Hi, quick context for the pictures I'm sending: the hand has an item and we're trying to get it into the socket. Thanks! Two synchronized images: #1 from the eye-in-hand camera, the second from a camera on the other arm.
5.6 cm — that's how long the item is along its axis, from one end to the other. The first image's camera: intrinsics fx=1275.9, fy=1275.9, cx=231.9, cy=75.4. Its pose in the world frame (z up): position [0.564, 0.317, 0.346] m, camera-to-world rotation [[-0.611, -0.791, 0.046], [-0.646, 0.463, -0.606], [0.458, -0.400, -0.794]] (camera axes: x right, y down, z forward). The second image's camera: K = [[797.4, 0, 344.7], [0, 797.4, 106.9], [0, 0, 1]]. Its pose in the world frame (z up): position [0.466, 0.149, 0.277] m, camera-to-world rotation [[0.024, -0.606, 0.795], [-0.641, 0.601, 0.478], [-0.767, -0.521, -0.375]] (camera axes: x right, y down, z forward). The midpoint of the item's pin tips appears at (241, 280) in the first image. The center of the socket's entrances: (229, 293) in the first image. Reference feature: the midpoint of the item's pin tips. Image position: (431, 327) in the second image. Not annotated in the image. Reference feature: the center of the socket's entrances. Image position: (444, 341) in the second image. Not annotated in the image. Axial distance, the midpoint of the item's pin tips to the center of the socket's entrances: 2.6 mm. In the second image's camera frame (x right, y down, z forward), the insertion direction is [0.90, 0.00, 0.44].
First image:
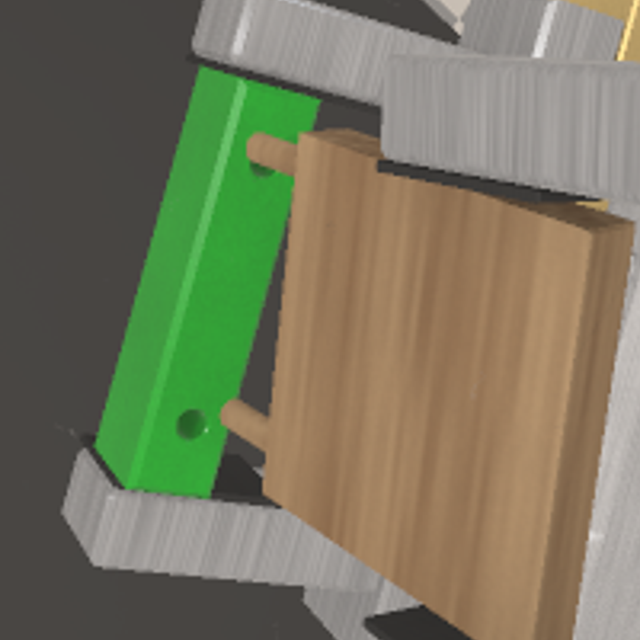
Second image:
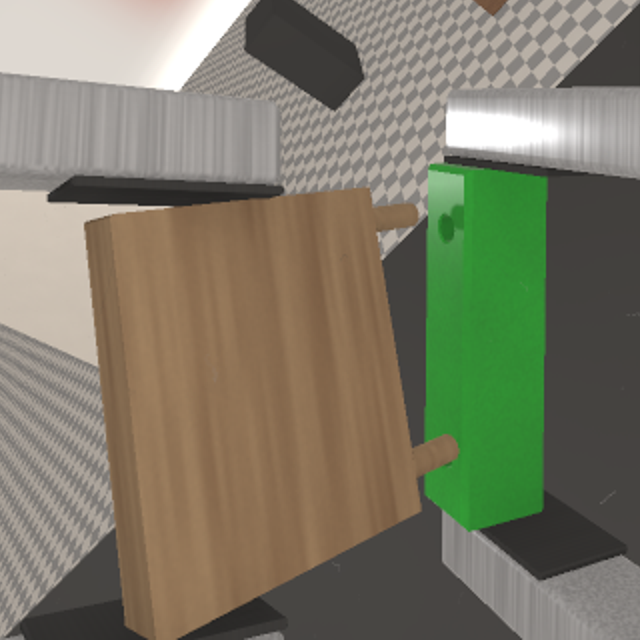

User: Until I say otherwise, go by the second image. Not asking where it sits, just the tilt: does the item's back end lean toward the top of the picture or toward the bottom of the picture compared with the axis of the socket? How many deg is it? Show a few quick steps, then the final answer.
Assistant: Leading end at (431, 327)
50 mm back along its center line: (161, 407)
If it were straight, that would be at (122, 370)
The difference has a component of 41.1 px toward the bottom of the picture
At about 8.08 px/mm, that's 41.1 / 8.08 = 5.1 mm
Its back end leans asin(5.1 / 50) = 6° that way, so its leading end points toward the top of the picture
Final answer: 6° down
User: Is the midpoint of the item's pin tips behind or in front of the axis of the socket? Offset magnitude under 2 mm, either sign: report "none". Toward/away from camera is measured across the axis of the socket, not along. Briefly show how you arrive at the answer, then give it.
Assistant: The second image: leading end at (431, 327), socket at (444, 341)
The first image: leading end at (241, 280), socket at (229, 293)
Let g be the gap along the axis, d the offset away from the second image's camera, and s the offset downward in the second image
s ≈ -2.4 mm
In the second image it looks 1.7 mm out along the axis: 0.85 g + 0.53 d + 0.01 s = 1.7
In the first image it looks 0.4 mm out along the axis: 0.47 g - 0.66 d + 0.58 s = 0.4
Solving: g = 2.6 mm, d = -0.9 mm
Final answer: none
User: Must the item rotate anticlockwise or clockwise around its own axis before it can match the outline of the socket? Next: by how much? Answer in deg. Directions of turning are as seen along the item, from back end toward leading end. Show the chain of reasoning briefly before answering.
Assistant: Across its leading end, its midline runs from (410, 202) to (453, 458)
Matched to the socket, that would run from (432, 202) to (430, 452)
So it's rolled about 13° anticlockwise
Final answer: 13° clockwise
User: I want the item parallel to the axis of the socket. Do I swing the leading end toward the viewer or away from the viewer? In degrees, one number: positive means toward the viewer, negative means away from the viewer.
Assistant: 16
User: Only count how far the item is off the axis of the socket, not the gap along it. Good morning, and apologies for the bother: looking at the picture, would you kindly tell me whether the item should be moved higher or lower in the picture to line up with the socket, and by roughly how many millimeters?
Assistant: Lower, by 2.4 mm
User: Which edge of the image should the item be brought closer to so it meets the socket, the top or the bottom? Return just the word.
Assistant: bottom
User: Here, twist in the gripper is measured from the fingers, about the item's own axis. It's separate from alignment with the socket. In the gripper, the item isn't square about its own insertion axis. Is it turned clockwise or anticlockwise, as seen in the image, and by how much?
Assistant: anticlockwise, 2°
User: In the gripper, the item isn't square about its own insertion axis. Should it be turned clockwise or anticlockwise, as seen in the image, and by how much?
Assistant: clockwise, 2°
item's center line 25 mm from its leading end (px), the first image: (370, 345)
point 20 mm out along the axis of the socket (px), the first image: (291, 338)
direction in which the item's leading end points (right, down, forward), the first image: [-0.62, -0.19, 0.76]
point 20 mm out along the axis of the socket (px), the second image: (336, 357)
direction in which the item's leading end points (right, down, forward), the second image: [0.74, -0.01, 0.68]
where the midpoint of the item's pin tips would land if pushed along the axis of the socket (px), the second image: (444, 325)
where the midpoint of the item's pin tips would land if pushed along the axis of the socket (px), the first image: (234, 275)
